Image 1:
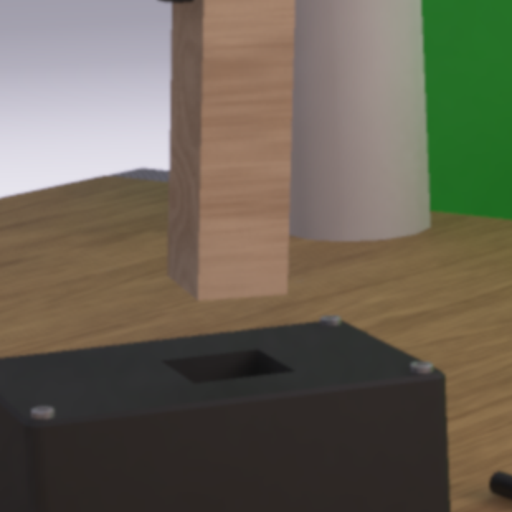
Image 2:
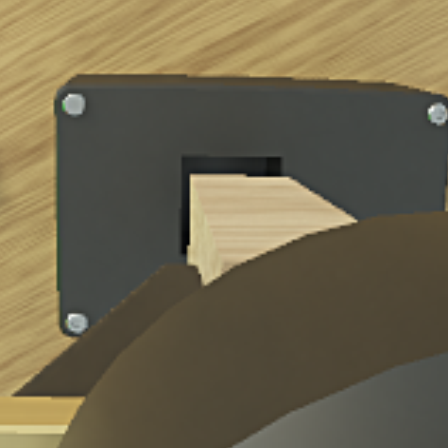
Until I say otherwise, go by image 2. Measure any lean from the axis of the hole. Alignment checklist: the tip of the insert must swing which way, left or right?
left
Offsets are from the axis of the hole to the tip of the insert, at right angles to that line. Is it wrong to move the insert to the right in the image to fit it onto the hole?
No
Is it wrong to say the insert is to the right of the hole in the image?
Yes
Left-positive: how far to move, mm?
-0.9 mm
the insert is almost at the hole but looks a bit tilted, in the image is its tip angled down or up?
its tip is angled down.
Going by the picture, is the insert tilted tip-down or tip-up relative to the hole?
tip-down
